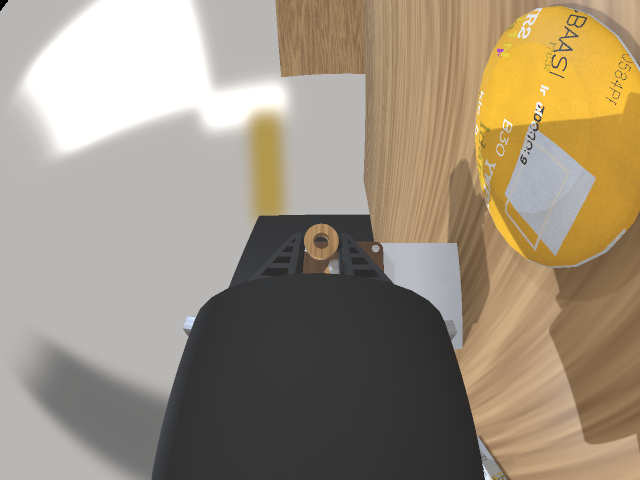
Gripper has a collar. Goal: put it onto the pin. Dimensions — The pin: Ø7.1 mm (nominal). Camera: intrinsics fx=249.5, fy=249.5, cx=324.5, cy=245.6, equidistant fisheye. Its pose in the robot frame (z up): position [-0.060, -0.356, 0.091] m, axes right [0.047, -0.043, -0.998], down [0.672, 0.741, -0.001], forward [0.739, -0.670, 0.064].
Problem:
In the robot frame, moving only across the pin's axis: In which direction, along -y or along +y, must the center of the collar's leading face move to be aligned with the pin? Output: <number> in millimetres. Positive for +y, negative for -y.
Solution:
9.5
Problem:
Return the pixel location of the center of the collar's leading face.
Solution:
(321, 244)
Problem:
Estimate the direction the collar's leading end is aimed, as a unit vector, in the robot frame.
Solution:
[0.82, -0.56, 0.08]
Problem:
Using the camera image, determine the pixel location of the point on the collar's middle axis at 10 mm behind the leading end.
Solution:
(321, 240)
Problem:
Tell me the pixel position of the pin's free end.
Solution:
(335, 265)
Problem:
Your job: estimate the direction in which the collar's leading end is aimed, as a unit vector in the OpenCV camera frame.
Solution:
[-0.02, 0.14, 0.99]
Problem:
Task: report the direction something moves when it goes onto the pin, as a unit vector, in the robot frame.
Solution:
[0.89, -0.45, 0.00]
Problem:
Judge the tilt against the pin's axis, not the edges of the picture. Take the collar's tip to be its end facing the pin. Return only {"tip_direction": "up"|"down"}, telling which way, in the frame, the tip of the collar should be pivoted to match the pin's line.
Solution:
{"tip_direction": "down"}
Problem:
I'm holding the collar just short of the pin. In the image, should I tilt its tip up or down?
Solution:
Down
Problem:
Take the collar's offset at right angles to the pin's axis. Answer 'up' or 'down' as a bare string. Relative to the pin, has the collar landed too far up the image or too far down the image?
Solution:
up
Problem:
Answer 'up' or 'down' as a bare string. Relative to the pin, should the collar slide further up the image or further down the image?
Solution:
down
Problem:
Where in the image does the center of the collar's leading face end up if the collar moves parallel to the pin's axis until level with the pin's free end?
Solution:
(321, 245)
